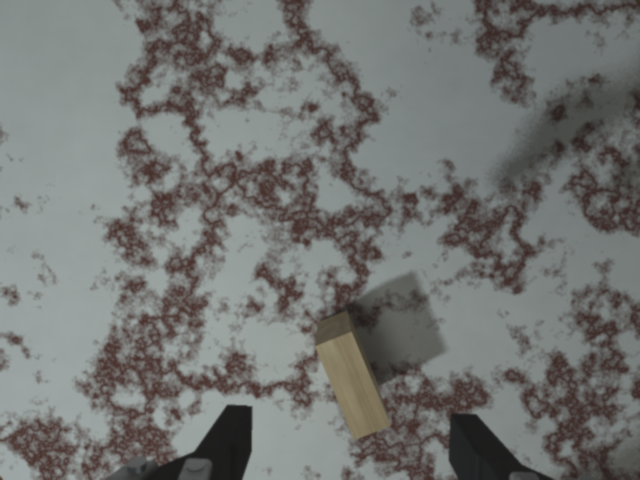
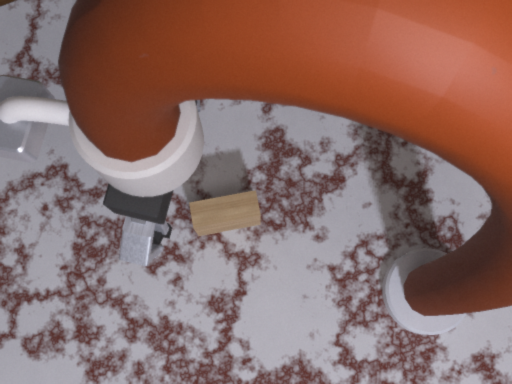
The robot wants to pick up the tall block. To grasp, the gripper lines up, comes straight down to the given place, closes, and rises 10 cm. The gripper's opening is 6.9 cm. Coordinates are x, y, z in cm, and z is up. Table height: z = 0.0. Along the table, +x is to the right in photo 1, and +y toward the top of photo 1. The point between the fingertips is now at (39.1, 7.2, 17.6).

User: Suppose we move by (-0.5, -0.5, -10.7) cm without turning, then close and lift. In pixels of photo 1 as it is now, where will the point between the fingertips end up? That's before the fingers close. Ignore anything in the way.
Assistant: (332, 345)

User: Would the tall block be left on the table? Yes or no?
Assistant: Yes
